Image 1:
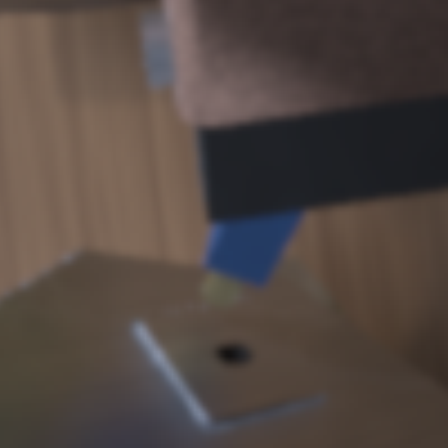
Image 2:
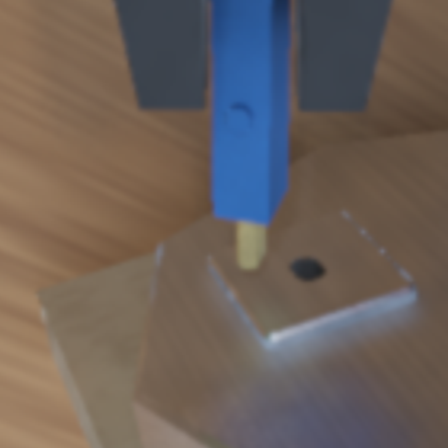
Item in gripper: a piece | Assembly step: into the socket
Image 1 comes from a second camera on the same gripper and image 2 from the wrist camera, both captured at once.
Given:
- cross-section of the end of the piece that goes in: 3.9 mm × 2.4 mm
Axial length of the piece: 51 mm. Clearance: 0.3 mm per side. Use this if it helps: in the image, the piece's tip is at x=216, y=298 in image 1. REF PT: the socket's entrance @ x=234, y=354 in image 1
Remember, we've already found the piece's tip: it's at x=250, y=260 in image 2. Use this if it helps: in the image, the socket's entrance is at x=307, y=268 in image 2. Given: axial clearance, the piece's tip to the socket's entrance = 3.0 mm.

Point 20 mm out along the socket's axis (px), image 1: x=301, y=212
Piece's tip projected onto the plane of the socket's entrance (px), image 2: x=255, y=286
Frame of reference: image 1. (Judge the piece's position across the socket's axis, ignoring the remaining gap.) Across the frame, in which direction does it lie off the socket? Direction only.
left
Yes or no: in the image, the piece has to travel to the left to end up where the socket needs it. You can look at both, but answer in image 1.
No
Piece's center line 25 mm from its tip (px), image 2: x=252, y=25
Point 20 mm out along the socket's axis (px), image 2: x=279, y=88
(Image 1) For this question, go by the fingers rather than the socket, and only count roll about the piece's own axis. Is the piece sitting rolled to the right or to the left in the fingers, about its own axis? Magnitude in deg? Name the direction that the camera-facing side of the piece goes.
Can't tell exactly from this view: somewhere between 31° left and 3° left. A closer look or another angle would help.
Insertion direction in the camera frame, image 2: [0.16, 0.89, 0.43]
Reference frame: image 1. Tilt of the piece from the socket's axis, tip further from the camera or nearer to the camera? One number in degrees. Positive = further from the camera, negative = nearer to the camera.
9
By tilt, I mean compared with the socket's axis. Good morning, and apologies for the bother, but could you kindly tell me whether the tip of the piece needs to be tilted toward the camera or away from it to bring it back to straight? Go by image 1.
Toward
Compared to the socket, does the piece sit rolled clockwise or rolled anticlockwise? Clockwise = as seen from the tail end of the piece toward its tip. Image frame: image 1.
Clockwise
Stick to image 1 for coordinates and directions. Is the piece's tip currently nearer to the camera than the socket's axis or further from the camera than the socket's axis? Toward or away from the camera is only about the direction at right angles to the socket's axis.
Further
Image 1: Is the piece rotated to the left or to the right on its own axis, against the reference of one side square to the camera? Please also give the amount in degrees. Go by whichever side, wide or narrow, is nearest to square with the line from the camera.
Unclear from this view: somewhere between 5° right and 50° right. I'd look again from closer, or from another side.
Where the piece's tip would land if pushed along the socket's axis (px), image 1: x=207, y=318
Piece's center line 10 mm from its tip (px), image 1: x=247, y=239
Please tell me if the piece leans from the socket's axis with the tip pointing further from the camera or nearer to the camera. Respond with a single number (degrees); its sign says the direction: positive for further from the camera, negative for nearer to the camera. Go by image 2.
3
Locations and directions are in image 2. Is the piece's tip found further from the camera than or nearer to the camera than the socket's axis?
Nearer
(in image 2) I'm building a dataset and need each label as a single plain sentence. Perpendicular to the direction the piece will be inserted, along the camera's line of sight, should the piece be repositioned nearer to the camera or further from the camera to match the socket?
It should be repositioned further from the camera.
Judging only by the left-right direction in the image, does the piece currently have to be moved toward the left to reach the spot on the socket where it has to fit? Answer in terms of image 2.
No
